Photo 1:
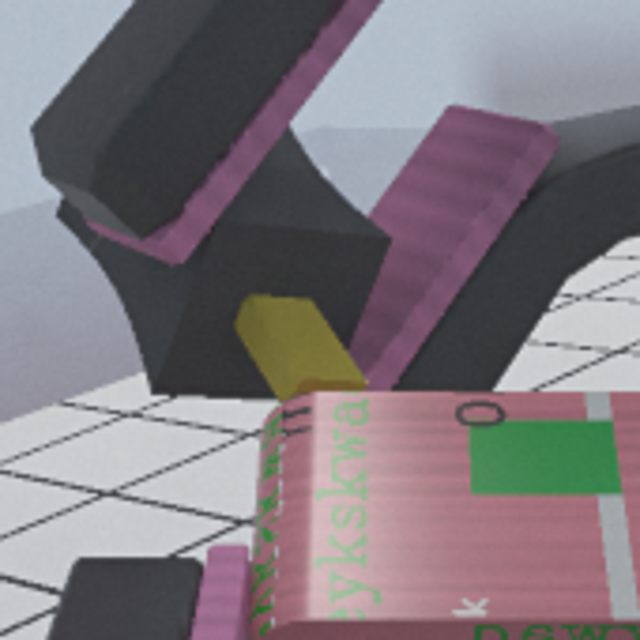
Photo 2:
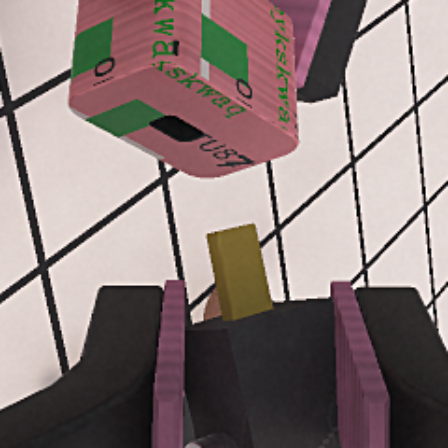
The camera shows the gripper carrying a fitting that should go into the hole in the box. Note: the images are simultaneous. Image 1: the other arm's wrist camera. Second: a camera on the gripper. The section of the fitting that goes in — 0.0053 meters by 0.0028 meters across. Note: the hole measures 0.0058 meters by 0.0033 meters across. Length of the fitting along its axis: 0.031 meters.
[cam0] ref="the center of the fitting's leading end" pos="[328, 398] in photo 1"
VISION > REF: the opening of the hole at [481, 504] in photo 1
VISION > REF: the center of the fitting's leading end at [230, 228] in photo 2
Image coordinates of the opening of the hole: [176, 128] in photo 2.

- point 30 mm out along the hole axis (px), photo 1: [462, 181]
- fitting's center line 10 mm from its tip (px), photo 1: [268, 306]

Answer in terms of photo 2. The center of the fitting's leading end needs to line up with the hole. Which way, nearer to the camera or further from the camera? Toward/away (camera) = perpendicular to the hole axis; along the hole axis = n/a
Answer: nearer
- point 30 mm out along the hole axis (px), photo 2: [168, 430]
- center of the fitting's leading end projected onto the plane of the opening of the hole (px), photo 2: [230, 157]

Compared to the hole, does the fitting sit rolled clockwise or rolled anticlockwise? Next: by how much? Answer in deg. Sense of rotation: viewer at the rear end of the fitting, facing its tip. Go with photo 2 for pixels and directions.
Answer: 23° anticlockwise

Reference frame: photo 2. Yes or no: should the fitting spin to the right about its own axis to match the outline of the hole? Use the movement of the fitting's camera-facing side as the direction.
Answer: yes

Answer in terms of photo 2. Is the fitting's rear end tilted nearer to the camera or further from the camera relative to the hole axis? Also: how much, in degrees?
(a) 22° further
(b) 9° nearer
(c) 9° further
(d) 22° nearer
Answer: a

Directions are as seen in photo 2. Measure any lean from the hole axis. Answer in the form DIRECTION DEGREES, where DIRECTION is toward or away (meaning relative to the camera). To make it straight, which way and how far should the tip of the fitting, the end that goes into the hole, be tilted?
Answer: away 22

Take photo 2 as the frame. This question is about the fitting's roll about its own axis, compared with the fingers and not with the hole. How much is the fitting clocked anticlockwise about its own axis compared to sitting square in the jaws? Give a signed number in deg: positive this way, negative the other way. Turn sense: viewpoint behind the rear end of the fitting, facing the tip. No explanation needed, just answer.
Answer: -30
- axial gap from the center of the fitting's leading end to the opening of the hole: 8.3 mm
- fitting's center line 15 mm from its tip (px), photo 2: [260, 374]

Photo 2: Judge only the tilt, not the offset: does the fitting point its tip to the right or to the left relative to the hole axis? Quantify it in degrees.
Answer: 12° left

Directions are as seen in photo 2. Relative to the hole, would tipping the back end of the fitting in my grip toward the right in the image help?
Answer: No
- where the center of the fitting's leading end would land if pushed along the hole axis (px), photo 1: [325, 501]
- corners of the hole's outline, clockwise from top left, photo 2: [148, 123], [171, 114], [205, 134], [182, 142]
